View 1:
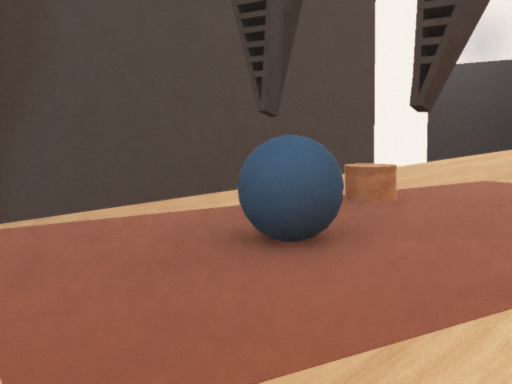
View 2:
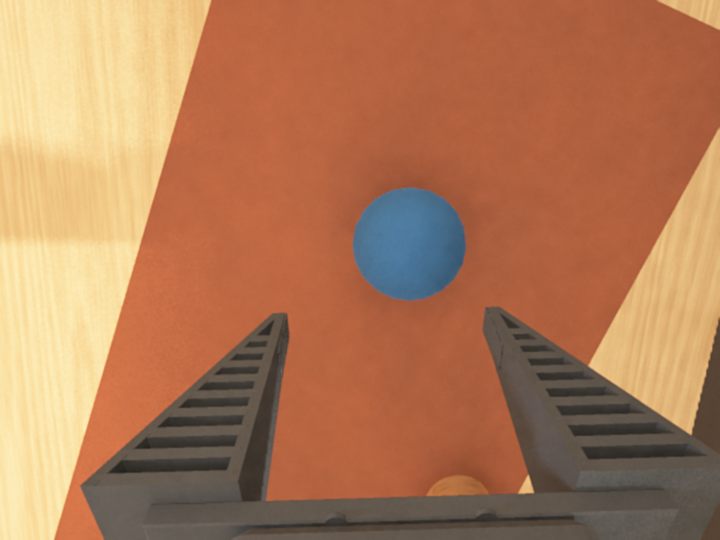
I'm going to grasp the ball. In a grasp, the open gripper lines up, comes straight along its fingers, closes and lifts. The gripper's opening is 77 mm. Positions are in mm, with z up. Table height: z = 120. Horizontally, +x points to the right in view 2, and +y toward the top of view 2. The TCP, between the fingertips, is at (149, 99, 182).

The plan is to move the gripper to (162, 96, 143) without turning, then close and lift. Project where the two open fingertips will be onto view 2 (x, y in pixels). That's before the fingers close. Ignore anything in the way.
(326, 301) and (490, 296)

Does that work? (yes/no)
no

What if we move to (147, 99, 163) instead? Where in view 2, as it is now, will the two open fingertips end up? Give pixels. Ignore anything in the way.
(289, 309) and (468, 304)

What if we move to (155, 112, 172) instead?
(305, 285) and (494, 280)
